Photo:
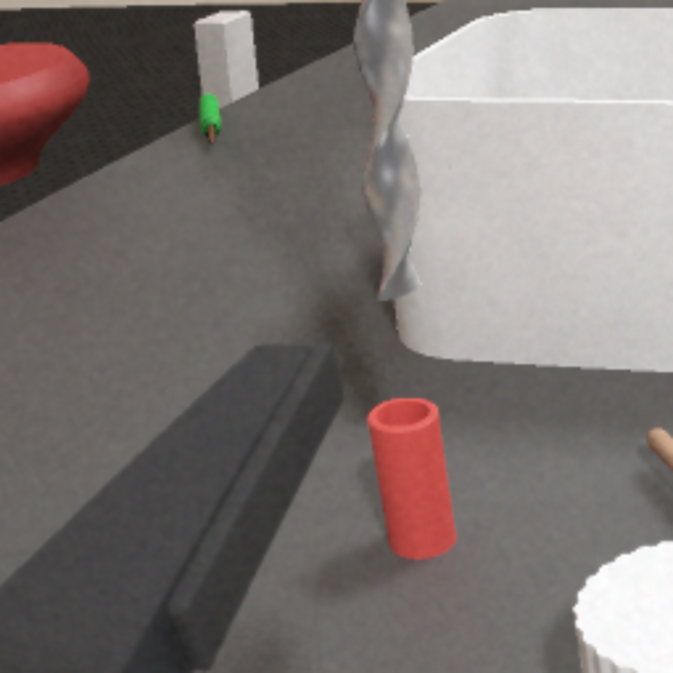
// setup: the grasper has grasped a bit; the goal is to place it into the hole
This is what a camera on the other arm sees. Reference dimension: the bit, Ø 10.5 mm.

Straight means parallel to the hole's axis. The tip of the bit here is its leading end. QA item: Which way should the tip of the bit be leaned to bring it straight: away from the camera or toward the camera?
The tip should be leaned 2.7° toward the camera.

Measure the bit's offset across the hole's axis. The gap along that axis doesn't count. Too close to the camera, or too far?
Too close.

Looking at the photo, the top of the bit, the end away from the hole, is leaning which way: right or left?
right

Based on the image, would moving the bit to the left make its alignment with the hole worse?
No
